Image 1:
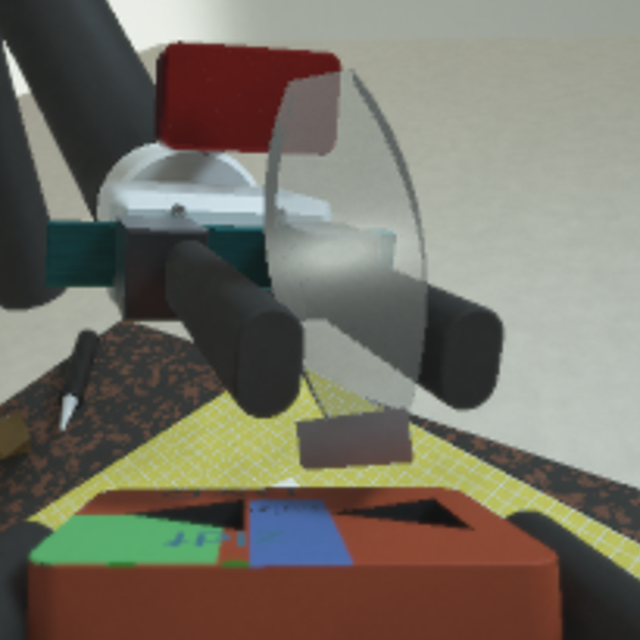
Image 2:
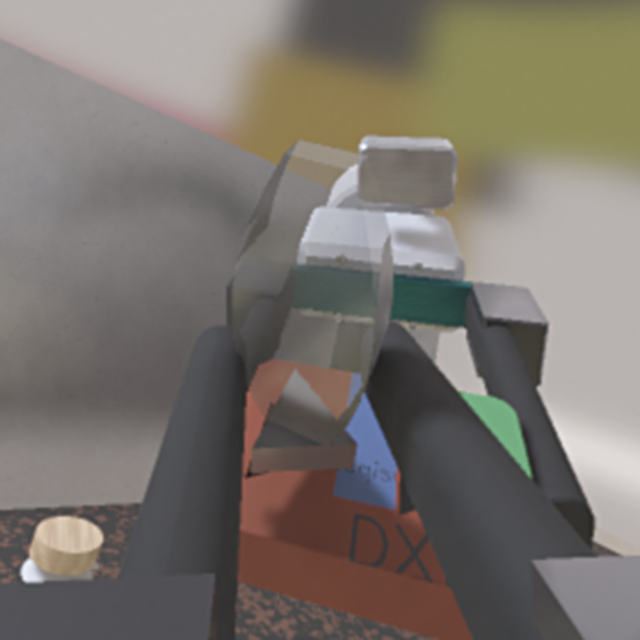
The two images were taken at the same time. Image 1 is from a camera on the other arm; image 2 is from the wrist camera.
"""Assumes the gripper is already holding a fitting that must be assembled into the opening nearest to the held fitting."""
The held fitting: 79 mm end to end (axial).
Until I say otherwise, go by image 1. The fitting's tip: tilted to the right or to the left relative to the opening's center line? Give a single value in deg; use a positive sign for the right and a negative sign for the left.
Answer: 6
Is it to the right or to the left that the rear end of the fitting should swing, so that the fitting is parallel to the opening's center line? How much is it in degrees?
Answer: right, 6°
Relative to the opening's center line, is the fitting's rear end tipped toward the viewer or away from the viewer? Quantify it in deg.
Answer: away, 7°
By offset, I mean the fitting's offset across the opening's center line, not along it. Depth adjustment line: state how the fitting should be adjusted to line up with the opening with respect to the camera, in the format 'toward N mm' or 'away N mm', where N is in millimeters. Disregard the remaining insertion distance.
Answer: toward 5.0 mm
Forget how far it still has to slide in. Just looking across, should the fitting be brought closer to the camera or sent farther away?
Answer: closer
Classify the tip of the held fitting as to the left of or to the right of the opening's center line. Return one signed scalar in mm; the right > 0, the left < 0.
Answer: -5.9
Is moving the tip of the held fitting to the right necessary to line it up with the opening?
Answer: yes
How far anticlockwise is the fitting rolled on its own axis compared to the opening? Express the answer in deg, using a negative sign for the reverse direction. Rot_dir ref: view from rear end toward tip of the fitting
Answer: -11
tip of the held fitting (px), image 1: (375, 464)
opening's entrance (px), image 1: (410, 512)
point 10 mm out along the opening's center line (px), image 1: (408, 454)
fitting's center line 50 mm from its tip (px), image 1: (339, 210)
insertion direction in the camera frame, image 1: [0.01, 0.99, -0.10]
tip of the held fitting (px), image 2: (299, 443)
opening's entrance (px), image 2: (285, 442)
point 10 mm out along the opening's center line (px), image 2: (285, 411)
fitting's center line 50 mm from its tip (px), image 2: (313, 282)
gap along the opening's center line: 7.5 mm
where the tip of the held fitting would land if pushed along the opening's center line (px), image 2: (298, 466)
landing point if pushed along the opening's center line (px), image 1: (376, 505)
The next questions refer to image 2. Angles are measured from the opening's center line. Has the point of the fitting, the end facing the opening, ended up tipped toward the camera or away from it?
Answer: Away from it
